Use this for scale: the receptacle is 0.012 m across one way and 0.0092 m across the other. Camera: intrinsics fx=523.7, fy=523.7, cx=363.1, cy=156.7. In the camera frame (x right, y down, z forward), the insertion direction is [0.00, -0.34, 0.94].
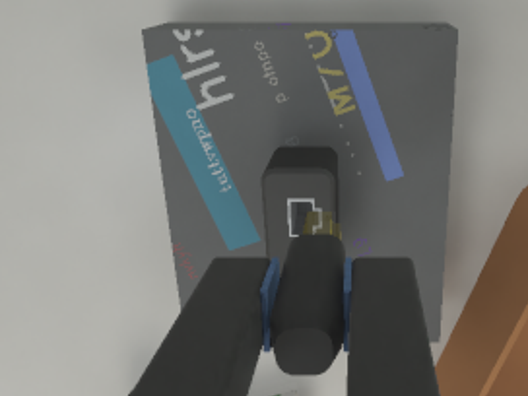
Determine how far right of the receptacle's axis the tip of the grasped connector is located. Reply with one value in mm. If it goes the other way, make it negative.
6

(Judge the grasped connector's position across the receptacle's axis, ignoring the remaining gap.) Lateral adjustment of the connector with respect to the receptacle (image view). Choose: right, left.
Left

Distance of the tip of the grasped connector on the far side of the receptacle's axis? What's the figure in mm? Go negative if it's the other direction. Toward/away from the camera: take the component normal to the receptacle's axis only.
-10

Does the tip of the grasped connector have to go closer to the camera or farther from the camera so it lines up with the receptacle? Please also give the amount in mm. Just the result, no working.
farther, 10 mm

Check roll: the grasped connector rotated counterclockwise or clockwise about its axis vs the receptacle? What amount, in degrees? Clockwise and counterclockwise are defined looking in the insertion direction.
0 degrees

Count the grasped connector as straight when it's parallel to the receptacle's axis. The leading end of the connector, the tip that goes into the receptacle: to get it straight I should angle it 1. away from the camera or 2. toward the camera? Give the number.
2

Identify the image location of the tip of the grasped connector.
(320, 231)

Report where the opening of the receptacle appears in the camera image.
(301, 218)

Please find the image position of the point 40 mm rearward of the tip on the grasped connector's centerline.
(308, 320)

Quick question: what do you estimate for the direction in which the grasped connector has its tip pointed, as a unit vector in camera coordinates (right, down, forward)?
[-0.02, -0.30, 0.95]

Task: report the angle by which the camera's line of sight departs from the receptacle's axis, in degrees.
27 degrees

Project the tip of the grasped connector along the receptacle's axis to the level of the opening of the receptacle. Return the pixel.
(326, 193)
